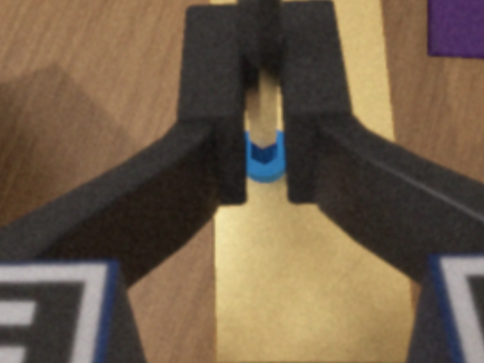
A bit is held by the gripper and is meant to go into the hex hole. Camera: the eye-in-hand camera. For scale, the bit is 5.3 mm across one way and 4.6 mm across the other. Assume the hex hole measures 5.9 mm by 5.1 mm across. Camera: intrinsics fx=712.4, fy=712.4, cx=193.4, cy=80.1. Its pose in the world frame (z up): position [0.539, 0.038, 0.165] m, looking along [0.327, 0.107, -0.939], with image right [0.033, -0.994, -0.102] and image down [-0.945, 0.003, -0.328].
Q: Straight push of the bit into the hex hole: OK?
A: No. Turn the bit 7° counterclockwise, as seen from its rear end. Then push it straight in.
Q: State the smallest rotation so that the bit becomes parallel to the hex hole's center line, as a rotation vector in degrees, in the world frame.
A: [0, 0, 0]
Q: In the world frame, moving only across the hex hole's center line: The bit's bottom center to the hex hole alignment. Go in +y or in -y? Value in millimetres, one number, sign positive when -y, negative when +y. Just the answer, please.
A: 0.0
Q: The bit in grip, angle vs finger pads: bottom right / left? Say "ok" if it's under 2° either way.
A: ok
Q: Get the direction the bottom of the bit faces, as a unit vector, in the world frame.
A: [0.01, 0.00, -1.00]
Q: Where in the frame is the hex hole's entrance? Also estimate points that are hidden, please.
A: (264, 150)
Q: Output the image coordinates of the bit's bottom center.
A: (263, 134)
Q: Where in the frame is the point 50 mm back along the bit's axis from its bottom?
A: (260, 19)
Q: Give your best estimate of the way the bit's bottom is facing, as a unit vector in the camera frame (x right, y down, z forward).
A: [0.10, 0.32, 0.94]
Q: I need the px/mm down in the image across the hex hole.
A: 5.1
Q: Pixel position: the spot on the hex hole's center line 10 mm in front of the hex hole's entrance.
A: (263, 136)
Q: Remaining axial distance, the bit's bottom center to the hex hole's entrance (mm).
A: Can't tell exactly when looking along the axis: probably 2 to 16 mm. A look from the side would help.
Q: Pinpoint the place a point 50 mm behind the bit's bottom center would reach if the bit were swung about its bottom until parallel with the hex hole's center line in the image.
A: (258, 16)
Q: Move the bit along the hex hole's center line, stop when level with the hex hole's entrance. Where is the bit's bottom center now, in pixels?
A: (264, 150)
